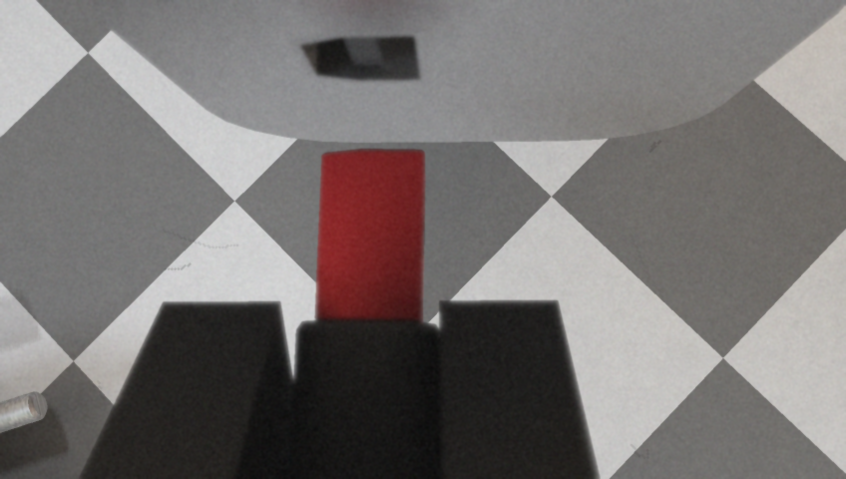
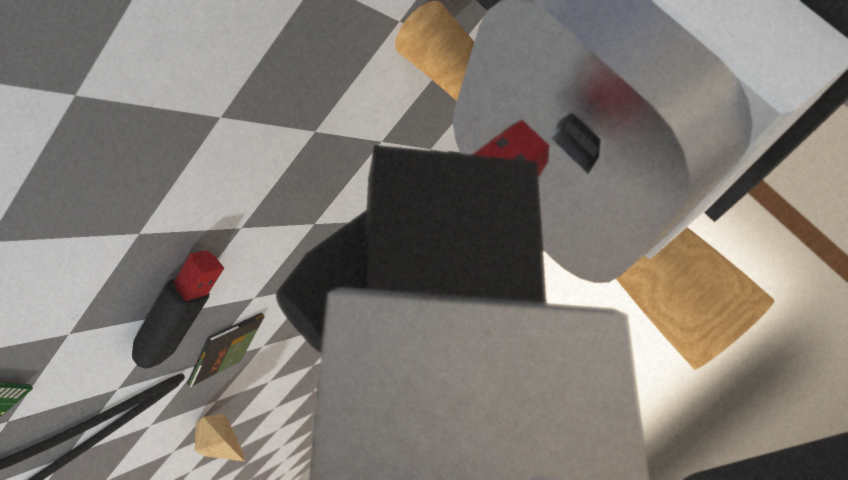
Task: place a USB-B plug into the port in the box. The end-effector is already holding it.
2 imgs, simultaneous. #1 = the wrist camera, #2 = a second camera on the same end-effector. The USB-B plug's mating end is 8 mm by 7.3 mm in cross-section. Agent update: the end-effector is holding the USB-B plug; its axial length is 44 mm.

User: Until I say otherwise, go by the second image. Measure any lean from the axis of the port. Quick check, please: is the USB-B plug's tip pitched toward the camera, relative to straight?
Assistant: No
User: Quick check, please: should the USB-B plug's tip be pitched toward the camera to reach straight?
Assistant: Yes
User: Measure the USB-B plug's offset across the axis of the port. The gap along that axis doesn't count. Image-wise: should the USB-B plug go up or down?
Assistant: Down
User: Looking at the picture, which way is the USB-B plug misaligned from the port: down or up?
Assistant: Up
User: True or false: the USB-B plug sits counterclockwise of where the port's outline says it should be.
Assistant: False.
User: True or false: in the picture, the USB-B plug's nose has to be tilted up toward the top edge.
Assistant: False
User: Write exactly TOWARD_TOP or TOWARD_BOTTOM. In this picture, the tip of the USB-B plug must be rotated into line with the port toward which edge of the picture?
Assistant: TOWARD_BOTTOM
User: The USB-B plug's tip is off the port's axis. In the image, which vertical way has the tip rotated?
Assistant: Up
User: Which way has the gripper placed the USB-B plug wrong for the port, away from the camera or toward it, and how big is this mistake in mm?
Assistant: Away from the camera, 1.8 mm.
